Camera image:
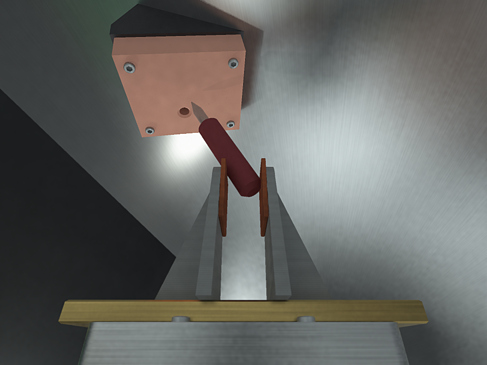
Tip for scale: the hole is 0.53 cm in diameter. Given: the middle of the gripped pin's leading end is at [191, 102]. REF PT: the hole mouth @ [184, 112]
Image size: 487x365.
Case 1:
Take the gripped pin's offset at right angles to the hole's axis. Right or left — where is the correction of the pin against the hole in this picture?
Left

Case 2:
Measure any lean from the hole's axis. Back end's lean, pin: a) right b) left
a

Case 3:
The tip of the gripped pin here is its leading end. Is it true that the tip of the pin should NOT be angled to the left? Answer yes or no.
yes

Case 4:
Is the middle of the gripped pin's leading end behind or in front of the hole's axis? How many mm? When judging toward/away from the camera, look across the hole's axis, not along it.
12 mm in front
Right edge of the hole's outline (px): [189, 112]
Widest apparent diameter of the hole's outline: 10 px
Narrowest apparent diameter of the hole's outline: 7 px
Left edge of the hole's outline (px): [179, 113]
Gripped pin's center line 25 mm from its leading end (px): [215, 136]
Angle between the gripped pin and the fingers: 31 deg
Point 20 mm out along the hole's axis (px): [187, 141]
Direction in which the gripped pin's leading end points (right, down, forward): [-0.51, -0.74, 0.43]
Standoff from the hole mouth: 6 mm
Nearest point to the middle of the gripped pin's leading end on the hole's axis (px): [185, 120]
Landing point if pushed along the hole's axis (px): [190, 94]
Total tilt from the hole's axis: 20 deg
